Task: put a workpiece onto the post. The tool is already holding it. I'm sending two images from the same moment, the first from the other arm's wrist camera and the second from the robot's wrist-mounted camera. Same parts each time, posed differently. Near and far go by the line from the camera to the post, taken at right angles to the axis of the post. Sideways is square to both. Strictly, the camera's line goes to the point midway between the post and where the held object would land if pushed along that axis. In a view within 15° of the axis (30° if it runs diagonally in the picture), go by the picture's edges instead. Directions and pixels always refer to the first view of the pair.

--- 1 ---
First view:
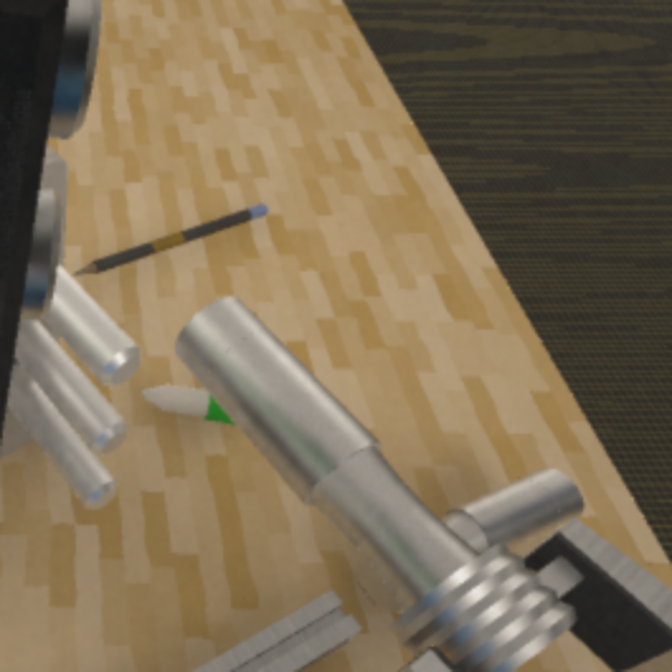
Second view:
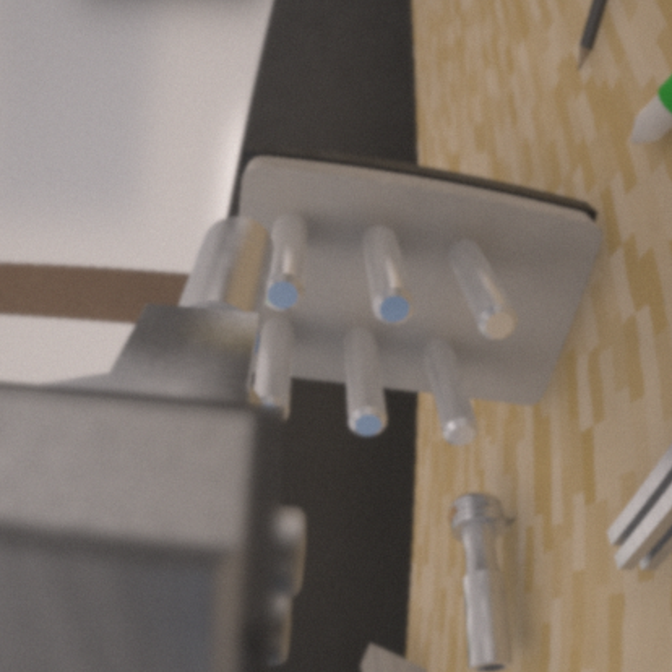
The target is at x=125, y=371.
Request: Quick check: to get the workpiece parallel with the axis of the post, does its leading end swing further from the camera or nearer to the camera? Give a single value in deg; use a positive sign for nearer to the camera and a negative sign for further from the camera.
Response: 2
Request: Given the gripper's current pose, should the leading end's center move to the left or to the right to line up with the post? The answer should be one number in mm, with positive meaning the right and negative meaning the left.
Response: -22

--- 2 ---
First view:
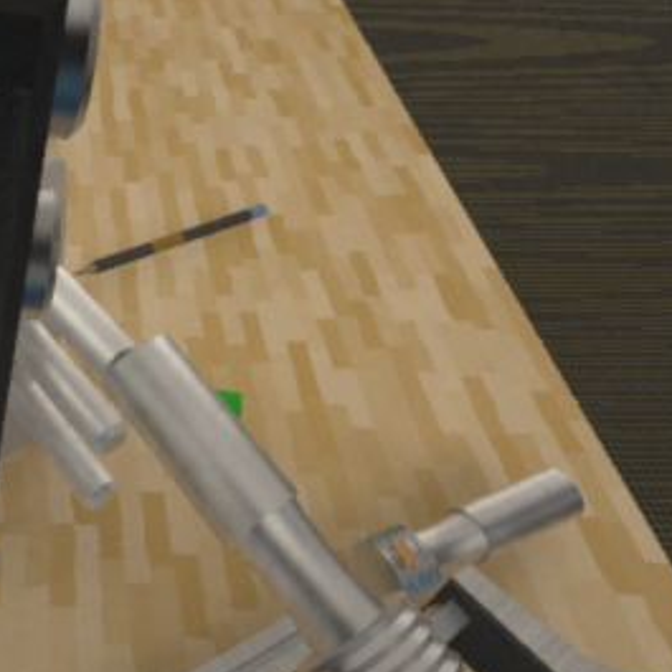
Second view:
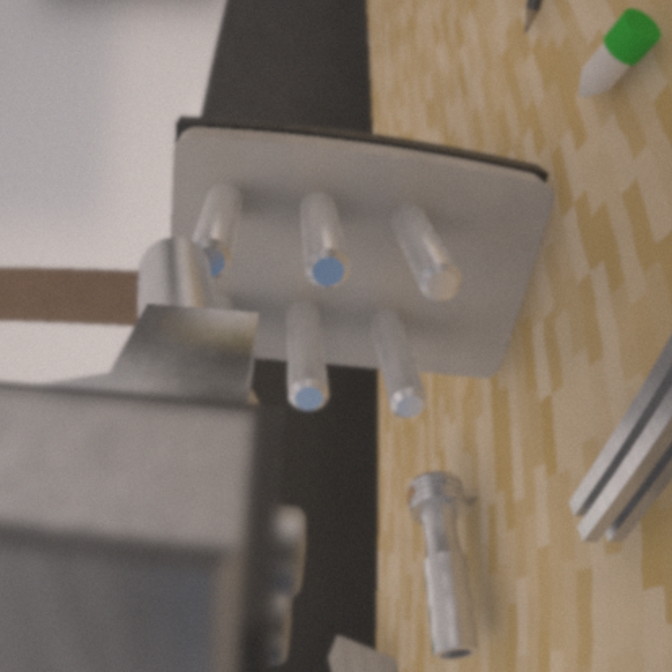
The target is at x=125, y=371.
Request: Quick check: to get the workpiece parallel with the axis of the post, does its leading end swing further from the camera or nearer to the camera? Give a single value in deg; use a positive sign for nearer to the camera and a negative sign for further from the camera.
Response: -9

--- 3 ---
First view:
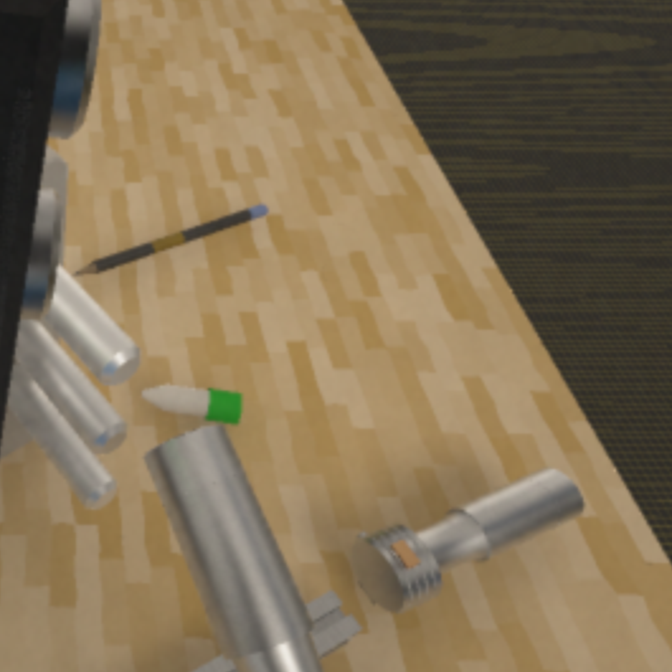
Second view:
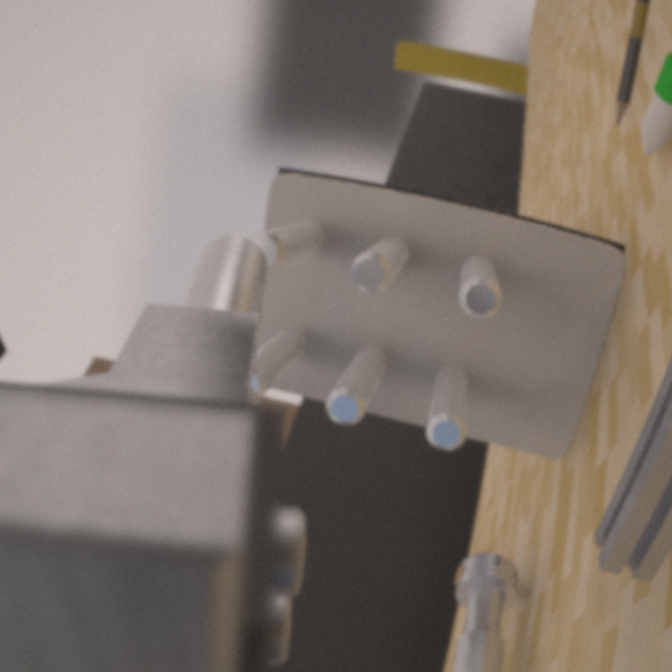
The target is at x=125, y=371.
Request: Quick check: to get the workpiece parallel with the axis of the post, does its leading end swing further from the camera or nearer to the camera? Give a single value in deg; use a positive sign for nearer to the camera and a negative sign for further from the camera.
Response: -8
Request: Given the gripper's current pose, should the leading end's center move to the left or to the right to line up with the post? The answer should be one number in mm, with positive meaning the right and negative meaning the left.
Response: 1

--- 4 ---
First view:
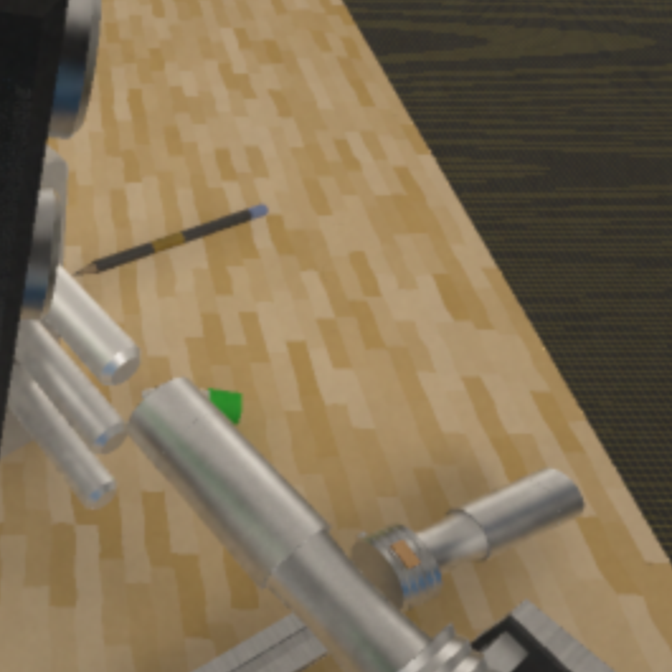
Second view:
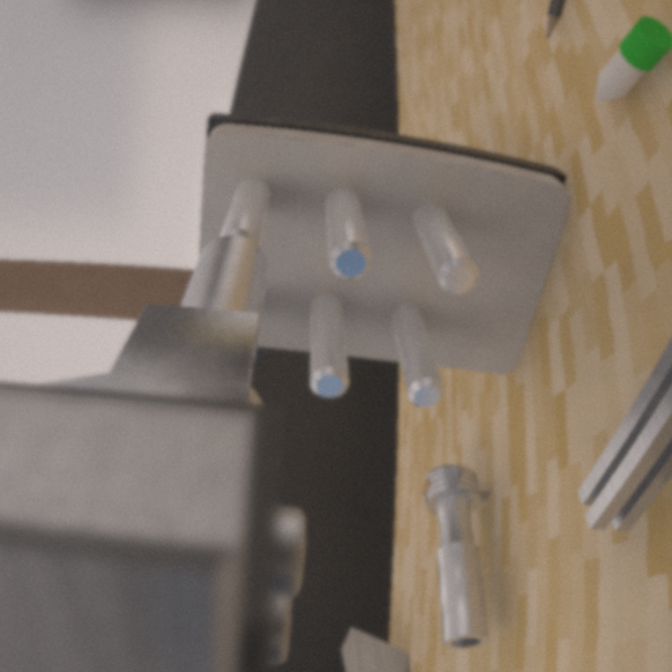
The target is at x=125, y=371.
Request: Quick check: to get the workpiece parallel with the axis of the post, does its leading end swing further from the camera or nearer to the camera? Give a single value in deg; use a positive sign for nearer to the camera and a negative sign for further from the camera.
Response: 0
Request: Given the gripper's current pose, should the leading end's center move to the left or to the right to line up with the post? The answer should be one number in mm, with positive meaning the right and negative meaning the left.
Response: 0

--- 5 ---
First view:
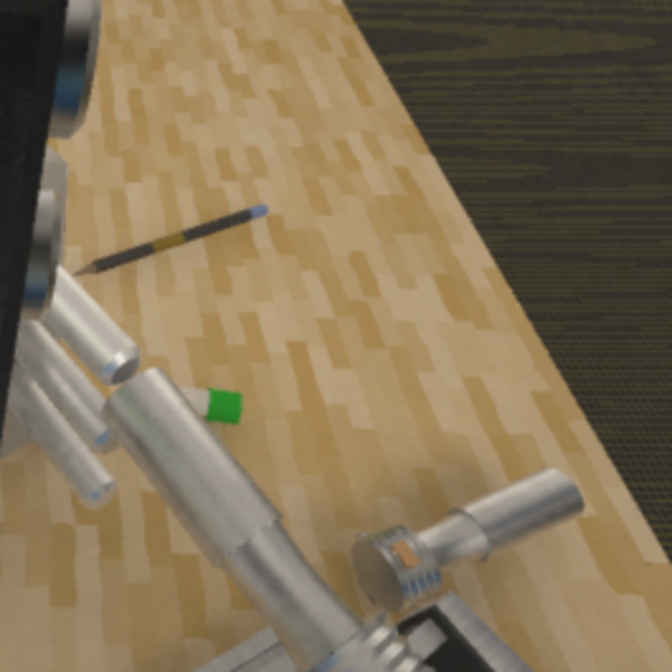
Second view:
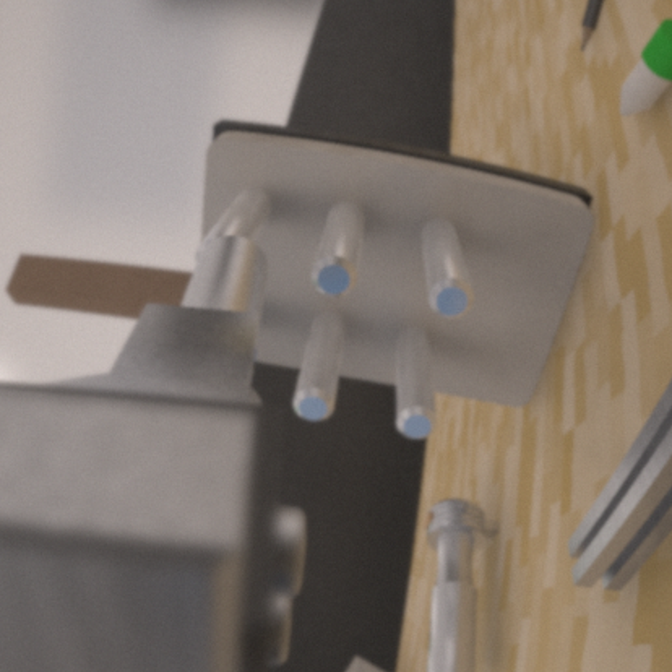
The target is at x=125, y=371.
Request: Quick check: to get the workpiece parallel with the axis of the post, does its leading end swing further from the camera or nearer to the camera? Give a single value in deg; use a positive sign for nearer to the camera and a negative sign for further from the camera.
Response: -6
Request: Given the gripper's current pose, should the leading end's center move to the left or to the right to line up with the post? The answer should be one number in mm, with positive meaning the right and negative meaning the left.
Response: 3
